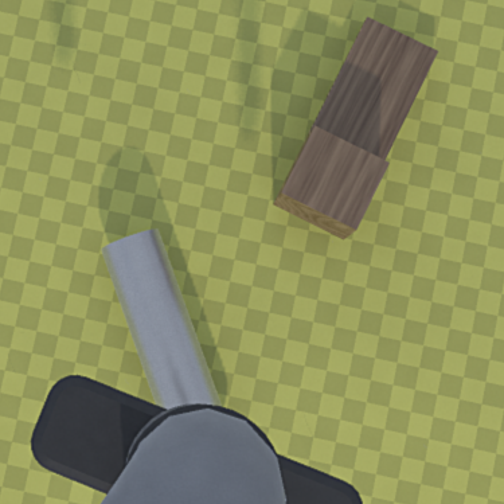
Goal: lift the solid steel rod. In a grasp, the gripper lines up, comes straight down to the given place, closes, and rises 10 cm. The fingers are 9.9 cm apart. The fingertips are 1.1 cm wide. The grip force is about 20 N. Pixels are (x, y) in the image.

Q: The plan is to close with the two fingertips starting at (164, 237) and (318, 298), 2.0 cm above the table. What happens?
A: A finger hits the solid steel rod on the way in.
